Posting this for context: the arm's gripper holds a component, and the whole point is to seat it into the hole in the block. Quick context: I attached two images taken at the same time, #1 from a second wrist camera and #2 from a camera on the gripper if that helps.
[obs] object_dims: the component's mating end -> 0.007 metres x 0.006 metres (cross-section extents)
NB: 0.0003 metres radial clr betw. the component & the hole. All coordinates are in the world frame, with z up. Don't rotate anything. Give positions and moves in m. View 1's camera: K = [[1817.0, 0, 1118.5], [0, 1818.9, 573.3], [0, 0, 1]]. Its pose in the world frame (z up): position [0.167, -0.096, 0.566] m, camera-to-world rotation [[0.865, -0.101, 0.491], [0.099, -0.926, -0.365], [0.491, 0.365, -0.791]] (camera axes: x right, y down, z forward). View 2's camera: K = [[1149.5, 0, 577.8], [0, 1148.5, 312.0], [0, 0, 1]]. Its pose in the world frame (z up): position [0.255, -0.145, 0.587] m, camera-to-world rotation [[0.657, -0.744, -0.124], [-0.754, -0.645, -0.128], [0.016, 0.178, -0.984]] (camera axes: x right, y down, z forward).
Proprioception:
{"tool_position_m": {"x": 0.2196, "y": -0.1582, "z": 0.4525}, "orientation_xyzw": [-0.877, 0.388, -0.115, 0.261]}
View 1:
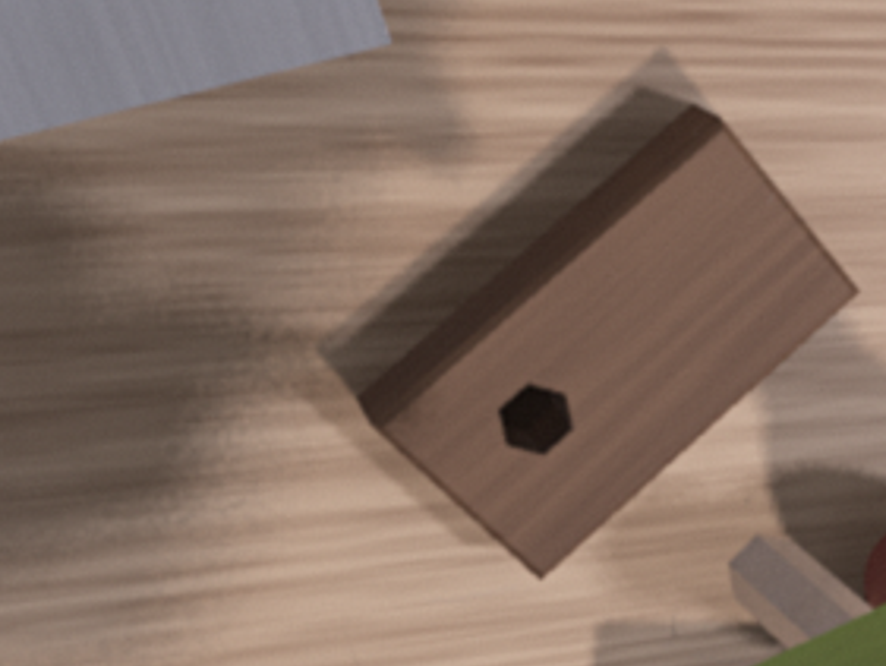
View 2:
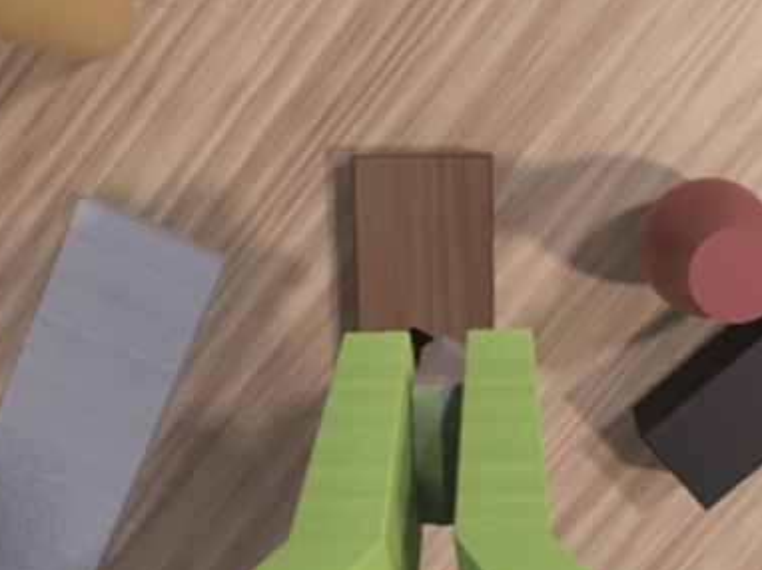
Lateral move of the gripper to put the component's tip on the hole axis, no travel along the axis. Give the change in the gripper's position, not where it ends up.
{"x": -0.0105, "y": 0.0027, "z": 0.0000}

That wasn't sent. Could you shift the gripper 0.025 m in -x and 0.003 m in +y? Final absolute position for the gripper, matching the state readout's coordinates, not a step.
{"x": 0.1946, "y": -0.1552, "z": 0.4525}
